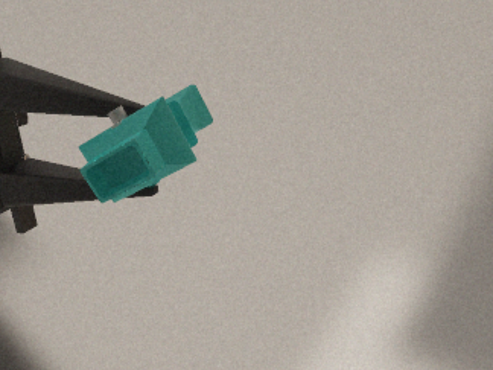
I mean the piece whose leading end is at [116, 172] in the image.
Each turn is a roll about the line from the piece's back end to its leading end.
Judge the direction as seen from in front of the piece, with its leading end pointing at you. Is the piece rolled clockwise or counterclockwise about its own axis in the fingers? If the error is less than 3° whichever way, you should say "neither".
counterclockwise
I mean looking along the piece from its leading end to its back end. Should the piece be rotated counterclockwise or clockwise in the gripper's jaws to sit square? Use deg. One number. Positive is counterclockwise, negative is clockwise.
-28
